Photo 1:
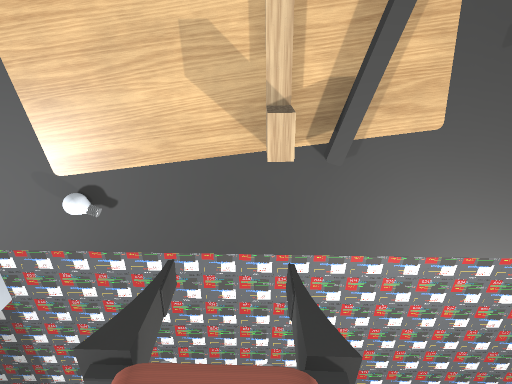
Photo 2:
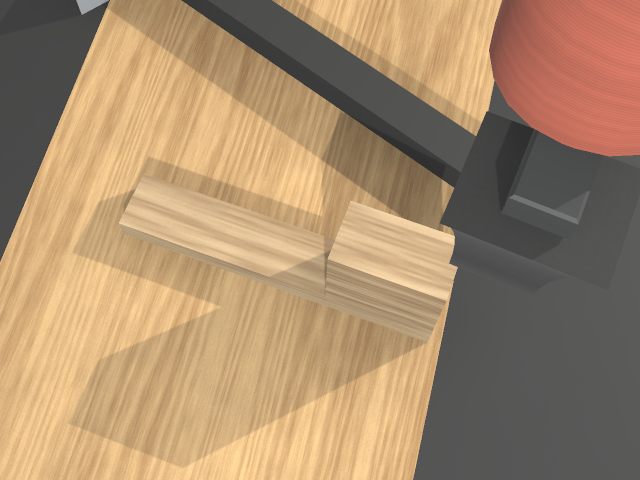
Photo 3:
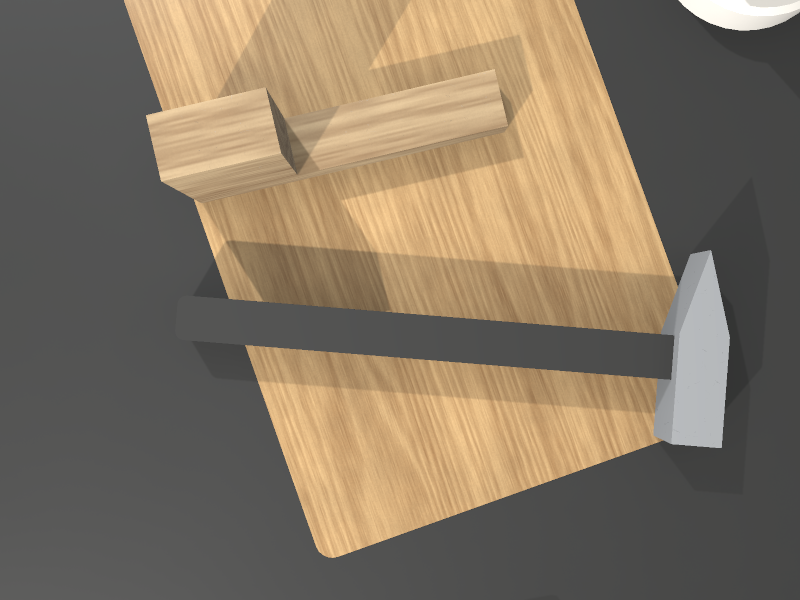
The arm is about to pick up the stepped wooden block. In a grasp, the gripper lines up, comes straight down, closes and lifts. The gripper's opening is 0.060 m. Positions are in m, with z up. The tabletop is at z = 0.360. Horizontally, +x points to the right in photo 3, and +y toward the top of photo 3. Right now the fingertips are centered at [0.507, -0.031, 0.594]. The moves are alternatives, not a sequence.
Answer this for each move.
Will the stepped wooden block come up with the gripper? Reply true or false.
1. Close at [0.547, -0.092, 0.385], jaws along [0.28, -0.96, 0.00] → false
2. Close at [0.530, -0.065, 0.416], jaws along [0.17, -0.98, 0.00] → true
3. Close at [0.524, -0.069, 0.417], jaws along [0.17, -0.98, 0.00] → true
